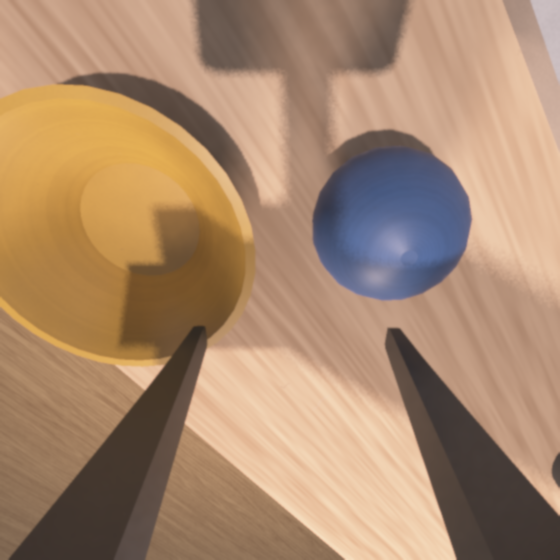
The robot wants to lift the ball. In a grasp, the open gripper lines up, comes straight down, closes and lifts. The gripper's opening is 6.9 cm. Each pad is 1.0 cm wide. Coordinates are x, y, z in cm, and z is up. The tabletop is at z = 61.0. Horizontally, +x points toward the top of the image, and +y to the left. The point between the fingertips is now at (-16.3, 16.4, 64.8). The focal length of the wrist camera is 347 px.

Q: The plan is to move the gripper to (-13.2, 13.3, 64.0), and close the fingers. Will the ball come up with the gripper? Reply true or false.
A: true

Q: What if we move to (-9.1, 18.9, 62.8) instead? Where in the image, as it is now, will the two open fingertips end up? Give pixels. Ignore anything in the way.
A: (124, 124) and (329, 123)

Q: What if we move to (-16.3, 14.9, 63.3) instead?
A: (250, 312) and (414, 314)

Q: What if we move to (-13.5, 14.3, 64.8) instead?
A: (258, 270) and (459, 271)
